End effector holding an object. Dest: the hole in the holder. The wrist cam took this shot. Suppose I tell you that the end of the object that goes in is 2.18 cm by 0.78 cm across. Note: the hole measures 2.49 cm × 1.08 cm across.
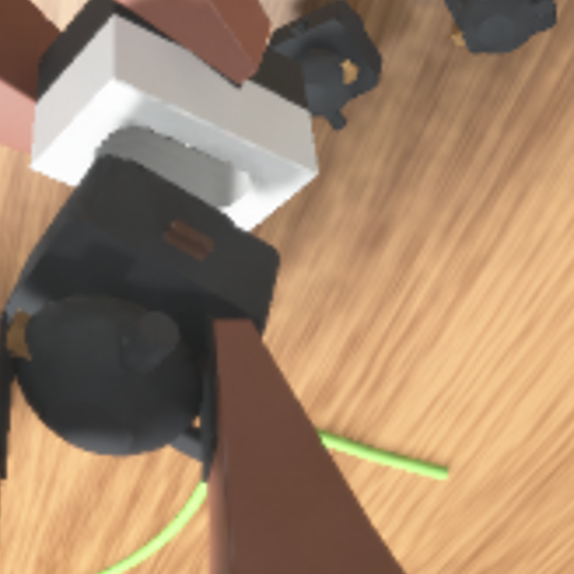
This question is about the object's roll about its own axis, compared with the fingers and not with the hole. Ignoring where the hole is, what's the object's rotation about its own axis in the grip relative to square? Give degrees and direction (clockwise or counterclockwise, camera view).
26° clockwise
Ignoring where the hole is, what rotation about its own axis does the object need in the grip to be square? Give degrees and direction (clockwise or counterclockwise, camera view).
26° counterclockwise
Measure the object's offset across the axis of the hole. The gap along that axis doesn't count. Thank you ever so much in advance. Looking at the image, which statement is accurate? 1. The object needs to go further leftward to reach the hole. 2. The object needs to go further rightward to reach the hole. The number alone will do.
2
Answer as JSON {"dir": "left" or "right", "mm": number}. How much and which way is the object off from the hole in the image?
{"dir": "left", "mm": 1}
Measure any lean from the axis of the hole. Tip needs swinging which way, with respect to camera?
Toward the camera.
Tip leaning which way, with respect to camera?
Away from the camera.
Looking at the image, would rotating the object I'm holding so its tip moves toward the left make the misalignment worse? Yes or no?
No
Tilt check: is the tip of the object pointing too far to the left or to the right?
right
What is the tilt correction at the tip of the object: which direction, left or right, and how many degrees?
Left, 14°
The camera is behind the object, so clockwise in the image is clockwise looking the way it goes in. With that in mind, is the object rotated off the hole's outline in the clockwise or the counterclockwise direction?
It's rotated off in the counterclockwise direction.
